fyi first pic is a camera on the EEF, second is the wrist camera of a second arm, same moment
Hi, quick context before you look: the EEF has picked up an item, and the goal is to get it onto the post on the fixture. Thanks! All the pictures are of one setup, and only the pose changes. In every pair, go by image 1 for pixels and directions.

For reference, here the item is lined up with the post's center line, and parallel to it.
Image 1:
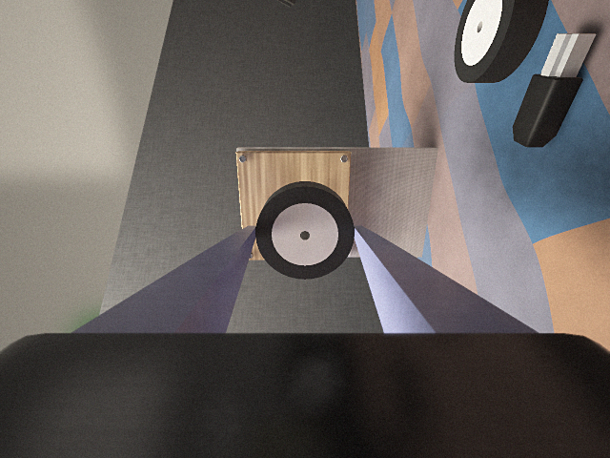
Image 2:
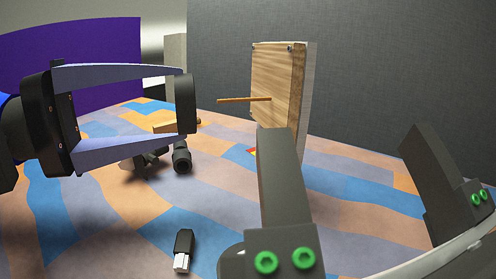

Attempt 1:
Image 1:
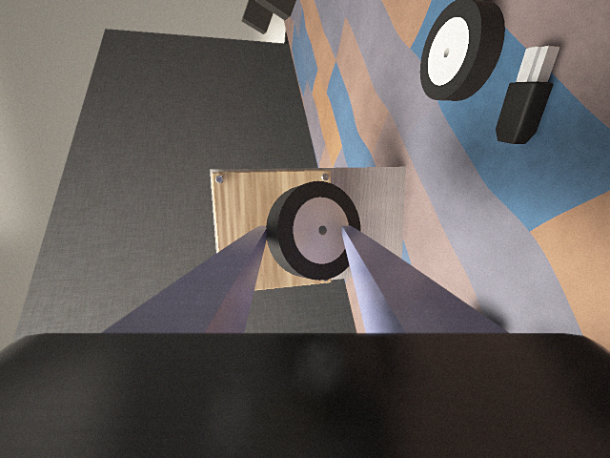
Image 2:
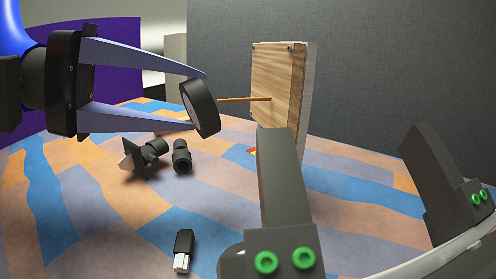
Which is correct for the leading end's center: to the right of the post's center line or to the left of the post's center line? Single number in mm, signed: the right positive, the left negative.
1.8
